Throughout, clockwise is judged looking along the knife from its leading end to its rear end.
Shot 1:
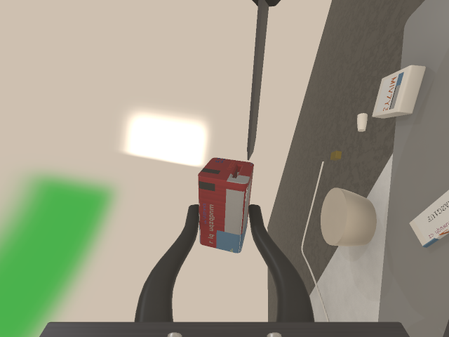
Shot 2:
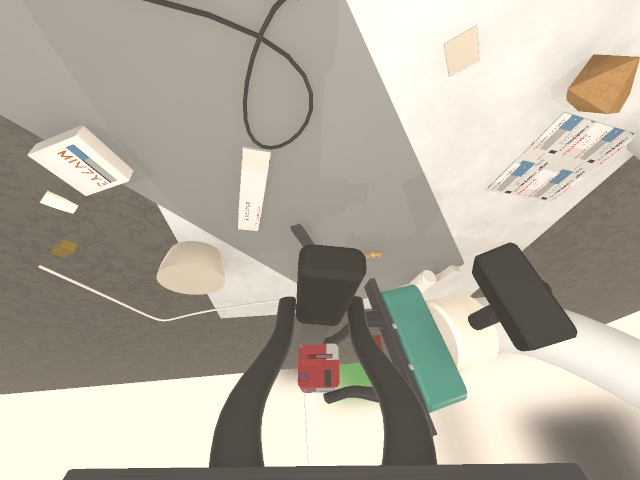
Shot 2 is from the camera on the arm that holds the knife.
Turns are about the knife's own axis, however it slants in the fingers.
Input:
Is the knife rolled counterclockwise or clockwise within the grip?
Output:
Counterclockwise
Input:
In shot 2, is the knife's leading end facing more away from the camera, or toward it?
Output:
Away
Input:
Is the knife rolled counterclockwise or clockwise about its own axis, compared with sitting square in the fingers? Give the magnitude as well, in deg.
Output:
4° counterclockwise
